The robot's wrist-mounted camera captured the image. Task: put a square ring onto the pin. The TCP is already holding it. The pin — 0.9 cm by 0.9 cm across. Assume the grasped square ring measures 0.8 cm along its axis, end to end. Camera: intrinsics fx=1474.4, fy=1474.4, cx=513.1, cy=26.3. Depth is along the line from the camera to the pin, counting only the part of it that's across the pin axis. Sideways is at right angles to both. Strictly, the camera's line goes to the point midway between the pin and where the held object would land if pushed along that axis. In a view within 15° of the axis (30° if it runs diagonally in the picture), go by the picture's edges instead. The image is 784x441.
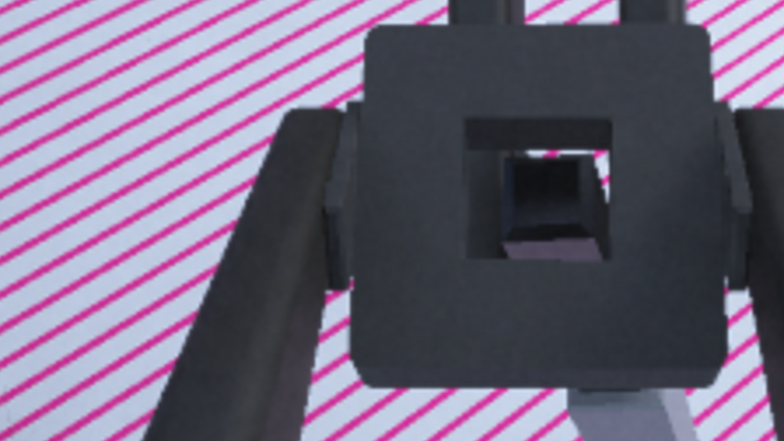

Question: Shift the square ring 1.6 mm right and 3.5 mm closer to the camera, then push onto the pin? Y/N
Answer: No. That move goes the wrong way. Swing the square ring's back end 7° left and 6° farther from the camera, pivoting on its leading end. Move the square ring 1.6 mm right and 3.5 mm farther from the camera. Then slide it straight on.
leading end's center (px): (537, 216)
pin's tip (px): (546, 192)
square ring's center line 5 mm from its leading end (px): (537, 199)
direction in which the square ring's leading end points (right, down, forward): [0.02, 0.44, 0.90]
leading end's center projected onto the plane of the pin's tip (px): (543, 229)
